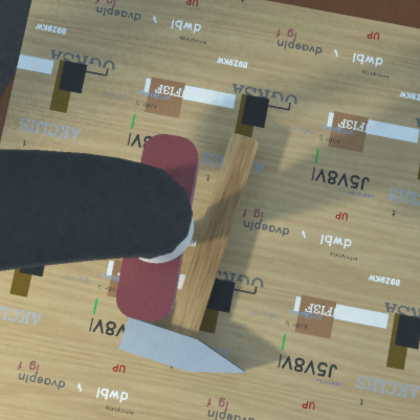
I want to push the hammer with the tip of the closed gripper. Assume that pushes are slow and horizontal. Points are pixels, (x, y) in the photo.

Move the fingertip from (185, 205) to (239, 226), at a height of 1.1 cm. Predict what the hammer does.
It slides, and turns clockwise by about 20° (seen from above).
